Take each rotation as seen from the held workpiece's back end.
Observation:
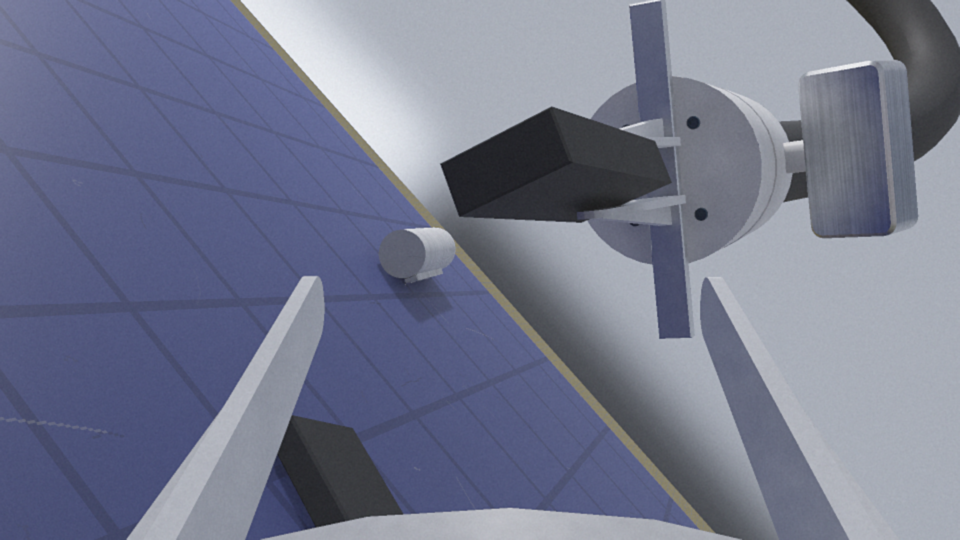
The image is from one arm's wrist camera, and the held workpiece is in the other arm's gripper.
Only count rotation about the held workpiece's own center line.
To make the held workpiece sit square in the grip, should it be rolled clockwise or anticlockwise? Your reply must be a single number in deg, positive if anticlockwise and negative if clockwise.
18
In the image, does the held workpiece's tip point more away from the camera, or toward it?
toward
